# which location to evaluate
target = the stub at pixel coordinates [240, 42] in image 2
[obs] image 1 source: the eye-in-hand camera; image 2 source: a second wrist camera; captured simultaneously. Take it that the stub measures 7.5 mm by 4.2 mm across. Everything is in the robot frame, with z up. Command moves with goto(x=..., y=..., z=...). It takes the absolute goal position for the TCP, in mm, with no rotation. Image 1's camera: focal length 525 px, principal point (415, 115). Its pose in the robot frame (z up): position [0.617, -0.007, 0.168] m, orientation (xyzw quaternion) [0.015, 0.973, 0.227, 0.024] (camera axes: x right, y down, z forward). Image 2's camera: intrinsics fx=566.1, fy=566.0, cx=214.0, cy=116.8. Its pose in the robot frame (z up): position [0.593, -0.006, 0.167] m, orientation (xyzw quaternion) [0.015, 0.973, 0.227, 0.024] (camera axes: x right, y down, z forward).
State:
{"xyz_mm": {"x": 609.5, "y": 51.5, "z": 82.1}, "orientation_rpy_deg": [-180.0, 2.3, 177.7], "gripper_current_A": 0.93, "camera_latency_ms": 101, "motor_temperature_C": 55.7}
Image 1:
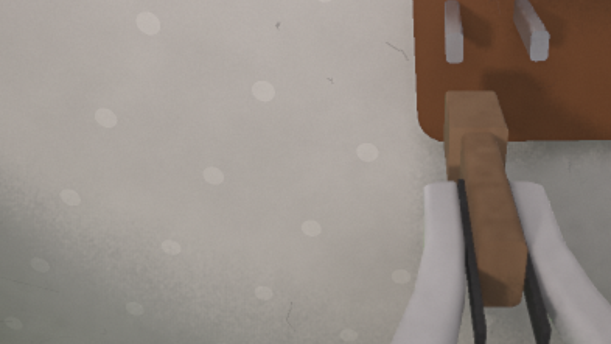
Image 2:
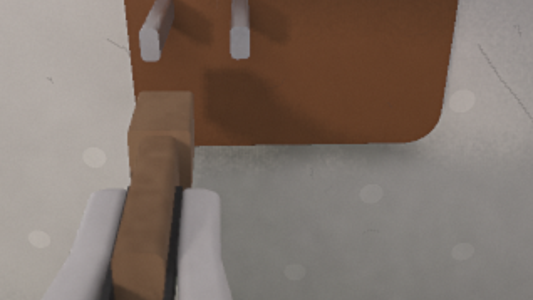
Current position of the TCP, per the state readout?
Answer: {"x": 609.5, "y": 51.5, "z": 82.1}
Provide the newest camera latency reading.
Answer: 101 ms
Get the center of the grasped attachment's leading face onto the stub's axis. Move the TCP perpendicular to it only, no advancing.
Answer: goto(x=592.8, y=35.0, z=82.1)
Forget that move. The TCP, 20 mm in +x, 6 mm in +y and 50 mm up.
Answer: goto(x=629.5, y=57.5, z=132.1)
